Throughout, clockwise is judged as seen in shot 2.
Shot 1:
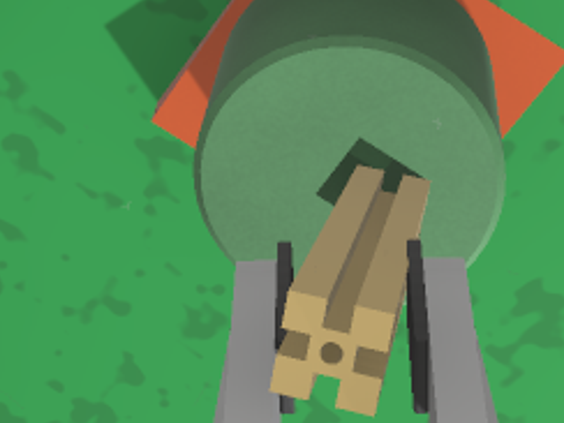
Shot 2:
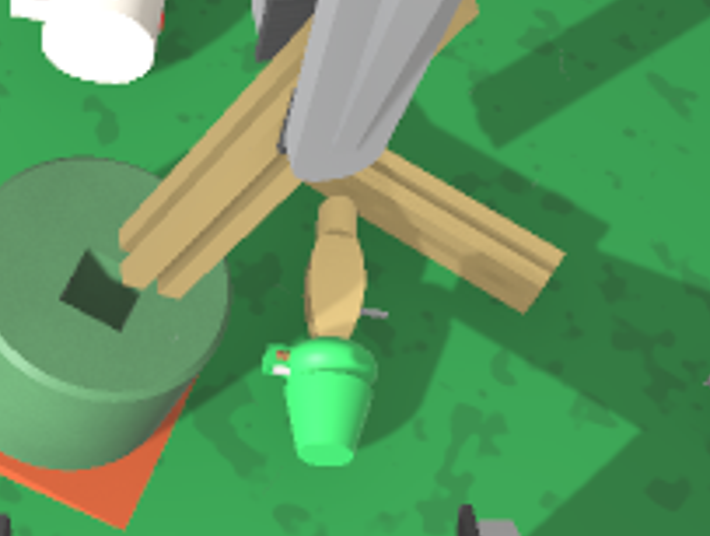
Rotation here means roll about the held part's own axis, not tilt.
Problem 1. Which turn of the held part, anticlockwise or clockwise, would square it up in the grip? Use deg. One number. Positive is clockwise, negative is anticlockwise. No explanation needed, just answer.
-12

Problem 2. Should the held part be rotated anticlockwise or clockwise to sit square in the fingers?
anticlockwise
